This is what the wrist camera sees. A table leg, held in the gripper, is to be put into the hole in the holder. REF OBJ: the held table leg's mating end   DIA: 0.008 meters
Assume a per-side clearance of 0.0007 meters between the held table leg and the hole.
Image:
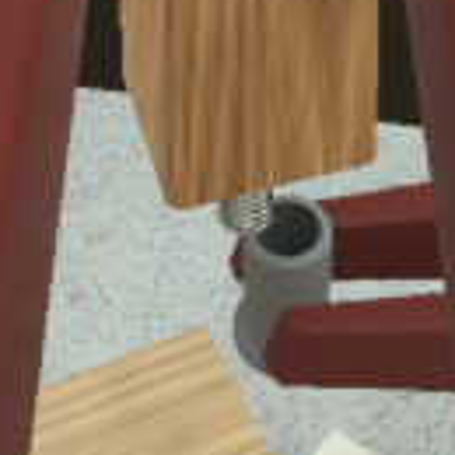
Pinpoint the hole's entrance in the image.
(287, 228)
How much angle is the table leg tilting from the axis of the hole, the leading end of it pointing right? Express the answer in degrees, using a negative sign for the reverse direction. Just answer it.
0
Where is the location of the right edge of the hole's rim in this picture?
(321, 228)
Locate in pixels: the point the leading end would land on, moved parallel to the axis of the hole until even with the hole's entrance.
(244, 249)
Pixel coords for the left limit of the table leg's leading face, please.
(215, 212)
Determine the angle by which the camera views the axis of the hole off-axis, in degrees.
39°
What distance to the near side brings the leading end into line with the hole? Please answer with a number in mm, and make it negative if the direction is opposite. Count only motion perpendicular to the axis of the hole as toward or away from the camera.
-3.5
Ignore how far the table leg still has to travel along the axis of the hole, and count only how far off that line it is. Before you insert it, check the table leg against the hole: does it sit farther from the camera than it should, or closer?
Closer
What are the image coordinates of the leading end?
(244, 213)
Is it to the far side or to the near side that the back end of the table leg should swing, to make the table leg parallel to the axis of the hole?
near side
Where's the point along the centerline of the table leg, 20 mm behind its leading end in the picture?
(244, 100)
